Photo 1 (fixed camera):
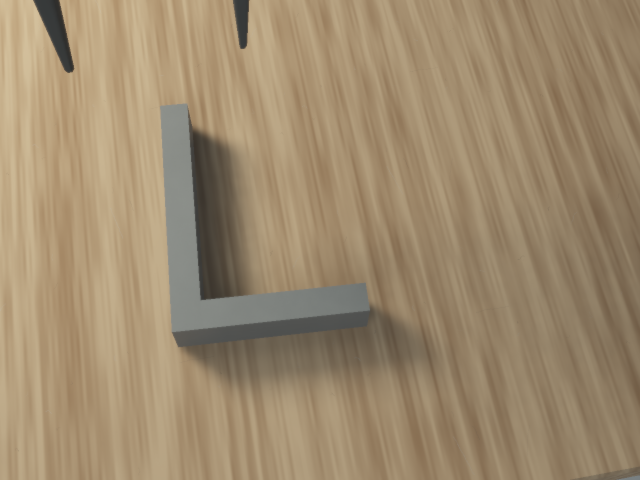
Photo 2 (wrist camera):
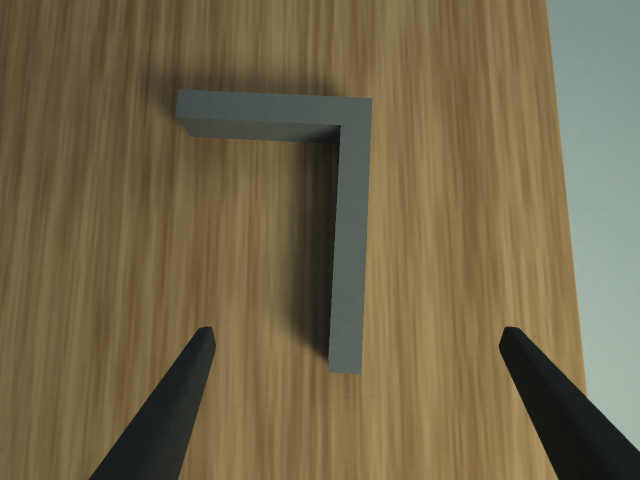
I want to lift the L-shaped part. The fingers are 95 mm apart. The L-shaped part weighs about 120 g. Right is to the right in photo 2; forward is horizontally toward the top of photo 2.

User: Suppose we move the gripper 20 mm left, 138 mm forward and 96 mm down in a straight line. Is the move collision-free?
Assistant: No.
